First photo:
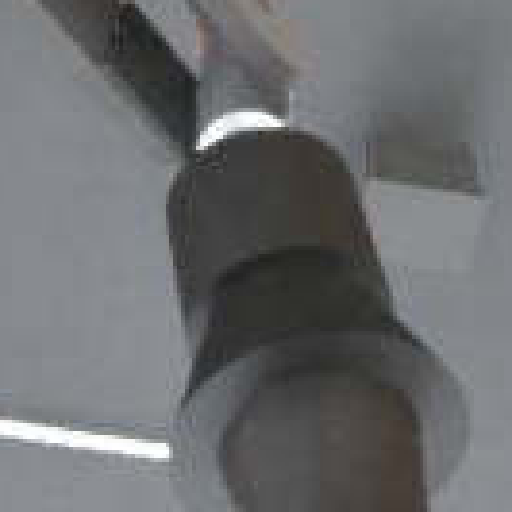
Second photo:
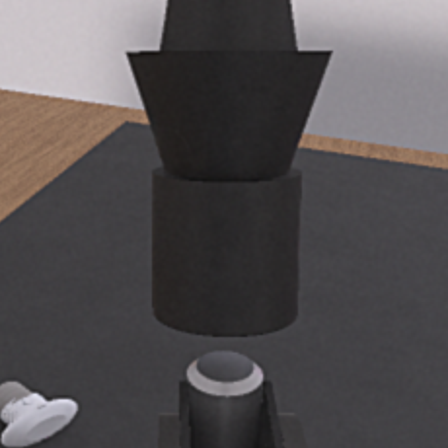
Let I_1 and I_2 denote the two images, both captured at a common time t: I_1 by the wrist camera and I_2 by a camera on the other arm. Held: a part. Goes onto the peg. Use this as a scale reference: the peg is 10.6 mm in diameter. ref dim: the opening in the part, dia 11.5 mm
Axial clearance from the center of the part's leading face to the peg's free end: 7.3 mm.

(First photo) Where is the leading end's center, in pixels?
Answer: (261, 205)

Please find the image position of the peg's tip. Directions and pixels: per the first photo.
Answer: (247, 161)

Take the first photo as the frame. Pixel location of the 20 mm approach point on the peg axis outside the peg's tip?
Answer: (251, 253)

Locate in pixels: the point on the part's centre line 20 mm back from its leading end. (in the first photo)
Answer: (291, 330)

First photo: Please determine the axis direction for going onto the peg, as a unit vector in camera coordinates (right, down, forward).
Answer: [-0.04, -0.51, 0.86]

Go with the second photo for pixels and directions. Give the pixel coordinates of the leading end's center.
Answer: (224, 313)

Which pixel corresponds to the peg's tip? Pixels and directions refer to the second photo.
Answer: (225, 366)

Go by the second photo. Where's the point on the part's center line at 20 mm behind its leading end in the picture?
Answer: (226, 170)

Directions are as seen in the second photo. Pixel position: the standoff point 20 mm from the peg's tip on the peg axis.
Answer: (229, 235)

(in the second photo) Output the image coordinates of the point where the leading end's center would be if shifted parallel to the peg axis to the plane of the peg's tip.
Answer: (223, 358)

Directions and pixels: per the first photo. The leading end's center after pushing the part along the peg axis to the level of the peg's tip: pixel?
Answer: (259, 173)

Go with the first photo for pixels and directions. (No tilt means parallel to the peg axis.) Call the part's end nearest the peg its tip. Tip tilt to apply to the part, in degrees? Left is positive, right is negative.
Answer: -6°

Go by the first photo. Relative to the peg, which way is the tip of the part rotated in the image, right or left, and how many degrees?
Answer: Left, 6 degrees

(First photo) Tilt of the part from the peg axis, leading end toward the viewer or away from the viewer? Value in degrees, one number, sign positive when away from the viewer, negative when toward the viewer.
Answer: -9

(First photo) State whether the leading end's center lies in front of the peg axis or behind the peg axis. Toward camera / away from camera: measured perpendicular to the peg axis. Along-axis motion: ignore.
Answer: Behind

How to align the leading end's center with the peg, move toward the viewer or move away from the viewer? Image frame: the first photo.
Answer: Toward

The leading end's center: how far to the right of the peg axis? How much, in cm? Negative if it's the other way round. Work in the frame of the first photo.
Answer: 0.13

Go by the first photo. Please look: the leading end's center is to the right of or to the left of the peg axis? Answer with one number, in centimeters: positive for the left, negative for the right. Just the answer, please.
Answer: -0.13

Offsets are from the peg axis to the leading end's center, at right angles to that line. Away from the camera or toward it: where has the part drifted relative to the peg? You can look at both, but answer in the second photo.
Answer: Away from it
